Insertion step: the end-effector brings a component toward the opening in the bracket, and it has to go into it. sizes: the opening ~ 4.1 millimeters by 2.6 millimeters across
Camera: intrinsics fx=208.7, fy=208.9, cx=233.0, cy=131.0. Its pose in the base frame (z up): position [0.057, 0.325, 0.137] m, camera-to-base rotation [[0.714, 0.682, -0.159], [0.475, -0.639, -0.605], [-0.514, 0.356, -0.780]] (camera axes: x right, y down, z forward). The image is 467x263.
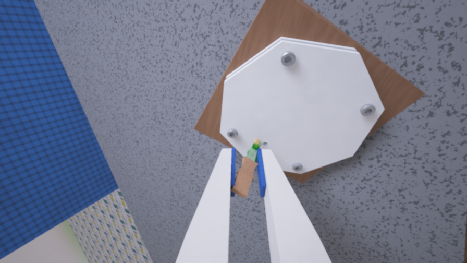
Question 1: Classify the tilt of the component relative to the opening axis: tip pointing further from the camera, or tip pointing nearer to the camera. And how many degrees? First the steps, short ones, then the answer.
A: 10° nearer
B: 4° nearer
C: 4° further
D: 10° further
If it were straight, the component would be seen about 41° from end-on
It's seen about 37° from end-on
Its rear end leans 41 - 37 = 4° nearer to the camera, so its tip points further from the camera
=> C

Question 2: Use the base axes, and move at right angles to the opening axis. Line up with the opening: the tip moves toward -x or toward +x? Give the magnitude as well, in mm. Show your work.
Move to the right ≈ 5.1 mm, along [0.77, 0.52, -0.38]
Move further from the camera ≈ 4.0 mm, along [0.46, -0.86, -0.23]
x: 5.1 × 0.77 + 4.0 × 0.46 = 5.8 mm
=> +x, 5.8 mm

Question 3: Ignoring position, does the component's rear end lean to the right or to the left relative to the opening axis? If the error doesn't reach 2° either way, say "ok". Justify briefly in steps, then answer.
Tip at (257, 139)
30 mm back along its center line: (245, 174)
If it were straight, that would be at (254, 179)
The difference has a component of 9.3 px to the left
At about 2.02 px/mm, that's 9.3 / 2.02 = 4.6 mm
Its rear end leans asin(4.6 / 30) = 9° that way, so its tip points to the right
=> left

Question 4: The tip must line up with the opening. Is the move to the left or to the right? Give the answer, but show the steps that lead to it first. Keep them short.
Tip at (257, 139), opening at (265, 144)
Gap along the axis ≈ 1.1 mm
Pushed straight in, it lands at (257, 138)
Its miss has a component of 8.3 px to the left
Scale that way ≈ 1.64 px/mm
Offset = 8.3 / 1.64 = 5.1 mm
=> right

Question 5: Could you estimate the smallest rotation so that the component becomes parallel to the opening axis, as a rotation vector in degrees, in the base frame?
[0, 10, 0]

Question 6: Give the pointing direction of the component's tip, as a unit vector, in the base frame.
[-0.28, 0.01, -0.96]

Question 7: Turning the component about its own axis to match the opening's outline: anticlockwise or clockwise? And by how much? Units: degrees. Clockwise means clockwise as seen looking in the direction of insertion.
Unclear from this view: probably between 35° clockwise and 19° anticlockwise. I'd look again from closer, or from another side.

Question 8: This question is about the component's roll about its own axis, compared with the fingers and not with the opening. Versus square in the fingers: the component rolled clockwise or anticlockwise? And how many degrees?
Can't tell exactly from this view: somewhere between 68° clockwise and 13° clockwise. A closer look or another angle would help.

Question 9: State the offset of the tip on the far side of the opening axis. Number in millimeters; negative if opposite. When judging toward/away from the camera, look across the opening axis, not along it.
-4.0

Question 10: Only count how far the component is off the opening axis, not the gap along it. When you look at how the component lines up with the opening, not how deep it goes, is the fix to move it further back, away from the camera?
Yes
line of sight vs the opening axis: 42°
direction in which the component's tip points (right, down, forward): [0.30, -0.54, 0.79]
